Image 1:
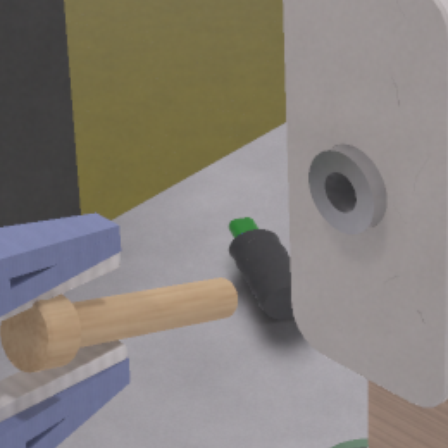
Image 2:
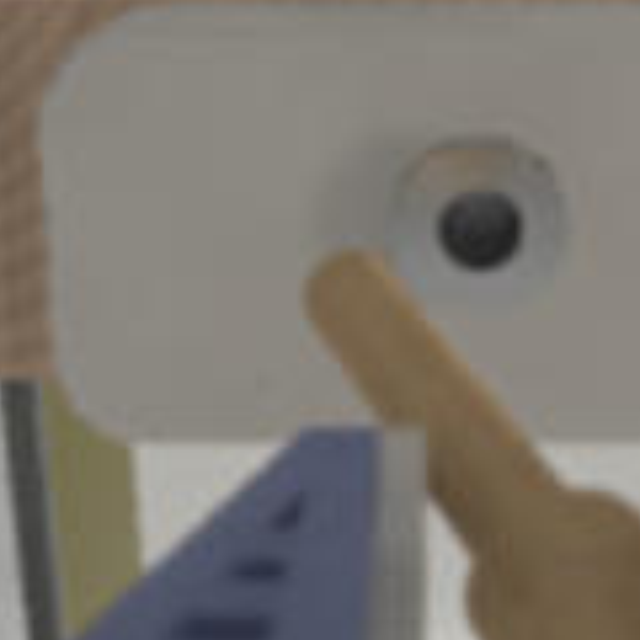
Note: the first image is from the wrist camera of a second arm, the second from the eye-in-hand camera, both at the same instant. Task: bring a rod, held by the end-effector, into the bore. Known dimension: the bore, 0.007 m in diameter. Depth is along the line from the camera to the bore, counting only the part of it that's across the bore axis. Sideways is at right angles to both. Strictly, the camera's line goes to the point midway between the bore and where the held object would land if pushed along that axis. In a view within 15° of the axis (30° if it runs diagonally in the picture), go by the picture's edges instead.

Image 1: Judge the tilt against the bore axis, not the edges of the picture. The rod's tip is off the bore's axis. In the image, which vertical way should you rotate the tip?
Up

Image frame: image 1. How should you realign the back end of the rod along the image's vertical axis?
Tilt it down

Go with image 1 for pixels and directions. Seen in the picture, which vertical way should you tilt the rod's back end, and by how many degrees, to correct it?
Down, 10.0°

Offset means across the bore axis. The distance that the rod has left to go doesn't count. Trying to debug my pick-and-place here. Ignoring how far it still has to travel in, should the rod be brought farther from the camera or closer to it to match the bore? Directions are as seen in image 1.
Closer

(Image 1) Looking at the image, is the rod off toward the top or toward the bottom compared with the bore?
It's off toward the bottom of the image.

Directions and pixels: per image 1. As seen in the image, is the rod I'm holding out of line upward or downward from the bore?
downward

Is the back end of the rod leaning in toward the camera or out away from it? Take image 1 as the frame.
toward

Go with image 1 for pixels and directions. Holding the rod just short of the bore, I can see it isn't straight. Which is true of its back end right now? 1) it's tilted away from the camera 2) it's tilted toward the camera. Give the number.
2
